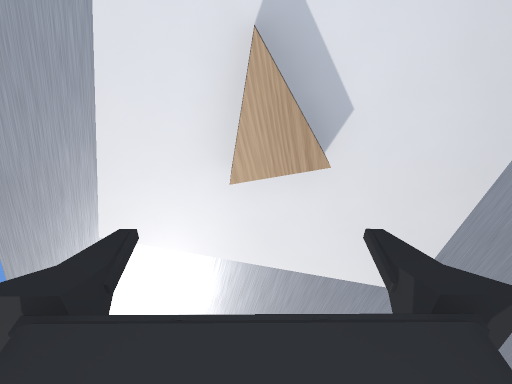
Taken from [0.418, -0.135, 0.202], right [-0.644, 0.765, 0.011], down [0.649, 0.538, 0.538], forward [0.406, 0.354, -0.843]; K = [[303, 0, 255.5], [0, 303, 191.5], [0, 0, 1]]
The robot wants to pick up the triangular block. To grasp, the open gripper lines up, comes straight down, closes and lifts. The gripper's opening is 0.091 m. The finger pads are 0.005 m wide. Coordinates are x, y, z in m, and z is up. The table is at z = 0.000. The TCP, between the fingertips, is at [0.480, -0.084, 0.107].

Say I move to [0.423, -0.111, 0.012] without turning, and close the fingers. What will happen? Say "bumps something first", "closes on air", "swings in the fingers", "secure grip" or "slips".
secure grip

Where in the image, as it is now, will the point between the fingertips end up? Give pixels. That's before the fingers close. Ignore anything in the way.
[279, 39]
